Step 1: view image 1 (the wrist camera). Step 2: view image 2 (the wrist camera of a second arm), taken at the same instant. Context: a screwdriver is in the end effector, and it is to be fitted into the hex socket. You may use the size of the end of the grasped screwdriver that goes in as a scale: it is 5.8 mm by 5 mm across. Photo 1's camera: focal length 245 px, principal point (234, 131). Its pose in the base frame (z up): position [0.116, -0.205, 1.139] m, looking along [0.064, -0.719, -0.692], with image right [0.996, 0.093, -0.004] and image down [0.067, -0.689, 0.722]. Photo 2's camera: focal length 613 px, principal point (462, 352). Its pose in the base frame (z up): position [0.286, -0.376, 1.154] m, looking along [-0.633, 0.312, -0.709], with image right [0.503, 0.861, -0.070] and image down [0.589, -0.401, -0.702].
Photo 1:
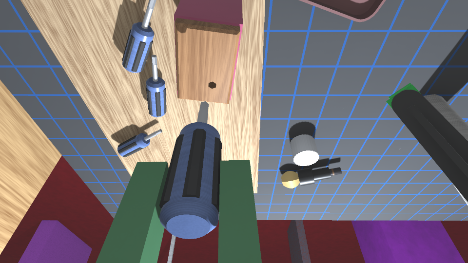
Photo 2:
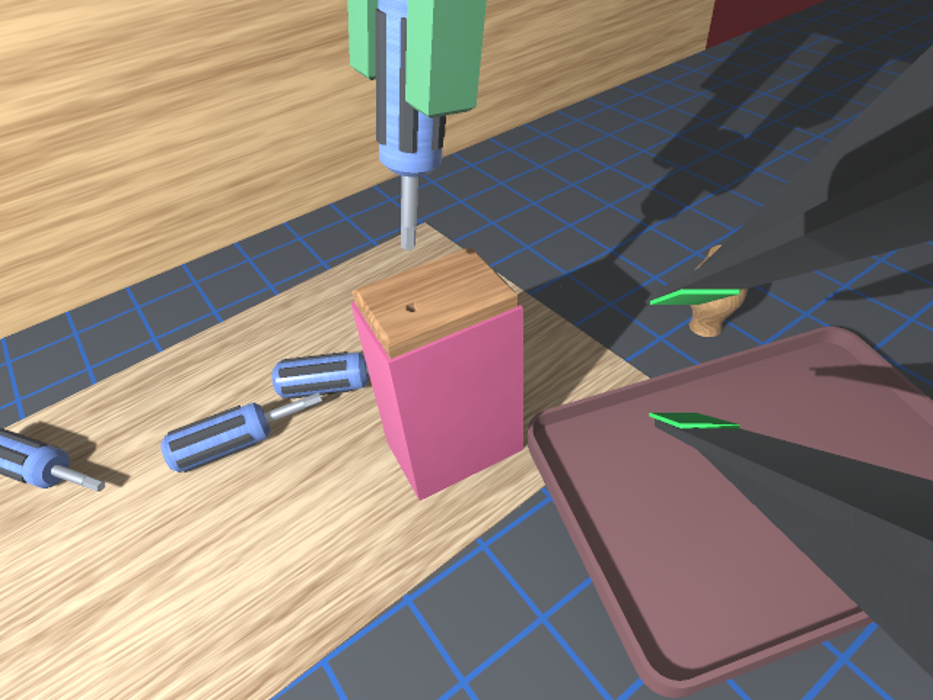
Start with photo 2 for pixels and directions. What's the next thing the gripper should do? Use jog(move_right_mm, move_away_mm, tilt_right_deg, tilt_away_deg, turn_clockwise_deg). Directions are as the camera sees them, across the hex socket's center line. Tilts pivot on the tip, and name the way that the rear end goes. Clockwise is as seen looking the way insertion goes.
jog(-2.0, -4.3, -9, -3, -8)
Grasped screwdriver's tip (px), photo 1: (204, 104)
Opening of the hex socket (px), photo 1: (212, 85)
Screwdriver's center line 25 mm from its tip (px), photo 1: (201, 128)
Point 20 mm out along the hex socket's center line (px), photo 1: (210, 103)
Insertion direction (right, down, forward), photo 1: [0.00, -0.72, 0.69]
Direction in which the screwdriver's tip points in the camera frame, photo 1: [-0.03, -0.60, 0.80]
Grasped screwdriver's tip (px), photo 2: (408, 246)
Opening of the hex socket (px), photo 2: (412, 307)
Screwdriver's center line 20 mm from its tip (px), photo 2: (409, 198)
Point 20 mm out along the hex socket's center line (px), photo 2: (406, 267)
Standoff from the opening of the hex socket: 26.1 mm
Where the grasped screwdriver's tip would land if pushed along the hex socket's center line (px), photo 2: (416, 299)
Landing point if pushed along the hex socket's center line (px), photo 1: (207, 80)
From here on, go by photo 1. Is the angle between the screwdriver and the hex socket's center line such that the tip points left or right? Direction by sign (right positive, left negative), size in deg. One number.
0
